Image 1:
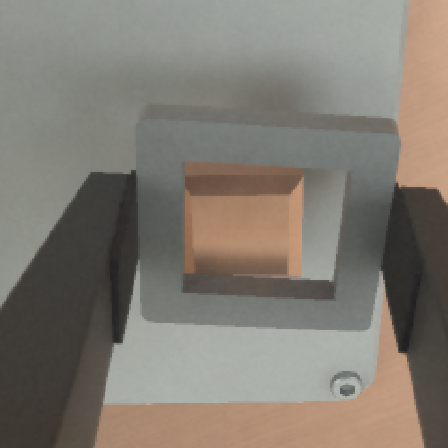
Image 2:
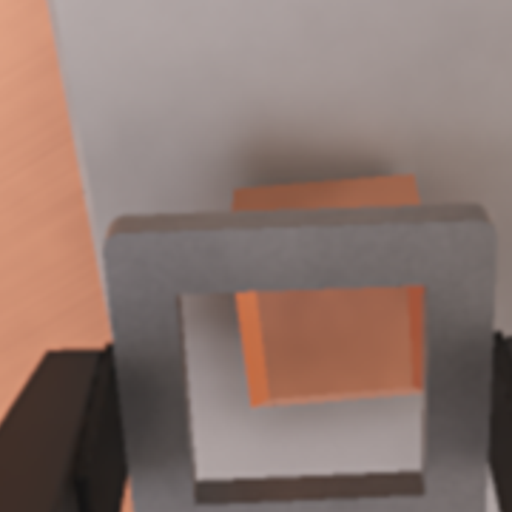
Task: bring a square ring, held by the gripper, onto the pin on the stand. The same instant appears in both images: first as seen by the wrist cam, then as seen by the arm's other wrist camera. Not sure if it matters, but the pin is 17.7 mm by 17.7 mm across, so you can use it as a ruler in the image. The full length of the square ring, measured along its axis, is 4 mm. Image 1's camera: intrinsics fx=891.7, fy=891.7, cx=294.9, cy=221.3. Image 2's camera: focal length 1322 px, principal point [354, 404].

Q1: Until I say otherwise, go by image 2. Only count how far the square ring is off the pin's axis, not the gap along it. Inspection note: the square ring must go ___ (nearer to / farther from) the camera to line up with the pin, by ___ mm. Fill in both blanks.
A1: Nearer to, 4 mm
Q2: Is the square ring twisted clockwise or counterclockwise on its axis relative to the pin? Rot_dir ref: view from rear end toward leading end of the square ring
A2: clockwise
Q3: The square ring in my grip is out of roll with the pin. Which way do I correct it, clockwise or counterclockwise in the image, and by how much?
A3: Counterclockwise, by 3°.
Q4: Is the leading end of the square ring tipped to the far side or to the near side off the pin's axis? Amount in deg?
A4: 2° to the far side
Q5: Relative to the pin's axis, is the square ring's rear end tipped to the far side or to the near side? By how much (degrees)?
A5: 2° to the near side
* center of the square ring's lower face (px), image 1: [263, 216]
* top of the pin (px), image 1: [241, 236]
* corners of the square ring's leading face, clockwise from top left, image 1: [139, 101], [399, 117], [367, 312], [144, 302]
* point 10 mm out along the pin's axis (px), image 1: [239, 278]
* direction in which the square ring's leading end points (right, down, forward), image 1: [-0.02, -0.58, 0.82]
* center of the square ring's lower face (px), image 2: [305, 376]
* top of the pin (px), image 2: [335, 330]
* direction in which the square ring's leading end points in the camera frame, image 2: [-0.06, -0.49, 0.87]
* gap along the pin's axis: 1 mm
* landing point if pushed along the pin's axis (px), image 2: [305, 371]
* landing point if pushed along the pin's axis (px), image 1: [263, 212]
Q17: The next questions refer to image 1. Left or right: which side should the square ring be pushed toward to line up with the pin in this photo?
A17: left
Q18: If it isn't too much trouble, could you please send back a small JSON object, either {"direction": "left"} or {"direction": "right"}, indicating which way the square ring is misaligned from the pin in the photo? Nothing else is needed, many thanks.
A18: {"direction": "right"}
